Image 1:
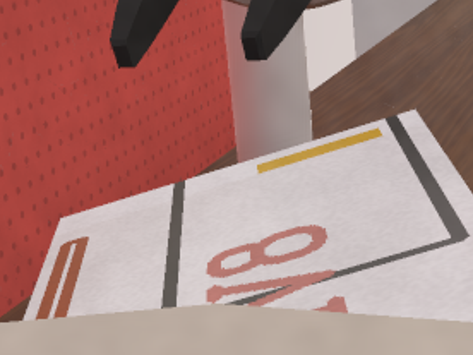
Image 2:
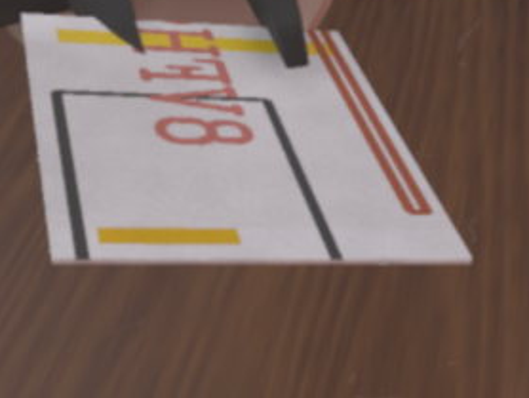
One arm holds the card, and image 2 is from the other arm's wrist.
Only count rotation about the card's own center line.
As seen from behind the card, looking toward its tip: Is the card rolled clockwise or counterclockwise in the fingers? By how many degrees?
17° counterclockwise
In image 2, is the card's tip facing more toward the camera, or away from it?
toward
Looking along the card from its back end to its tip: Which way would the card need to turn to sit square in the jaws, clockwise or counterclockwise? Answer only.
clockwise
